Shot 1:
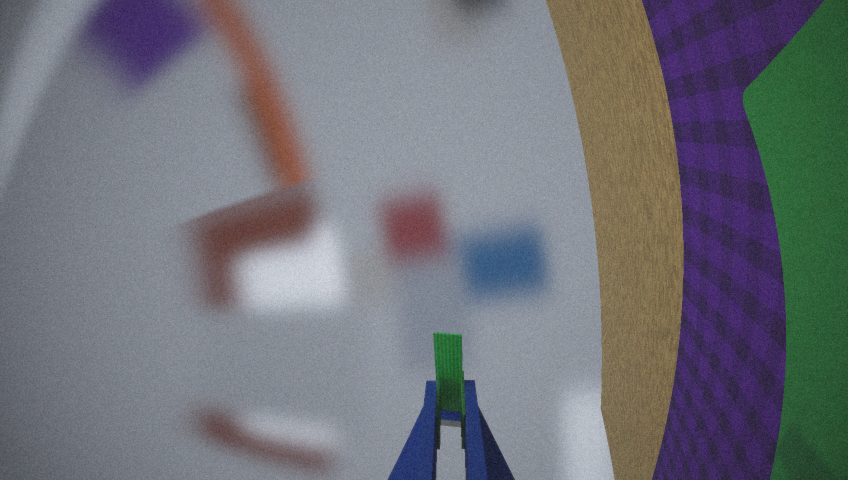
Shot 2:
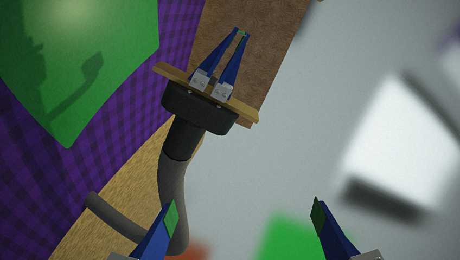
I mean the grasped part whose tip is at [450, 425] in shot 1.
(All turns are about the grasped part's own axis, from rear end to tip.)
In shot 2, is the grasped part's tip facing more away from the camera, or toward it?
toward

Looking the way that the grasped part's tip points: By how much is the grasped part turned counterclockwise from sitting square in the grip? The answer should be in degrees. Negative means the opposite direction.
-10

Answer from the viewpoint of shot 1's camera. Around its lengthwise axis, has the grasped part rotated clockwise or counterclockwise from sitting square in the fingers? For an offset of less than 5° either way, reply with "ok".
clockwise
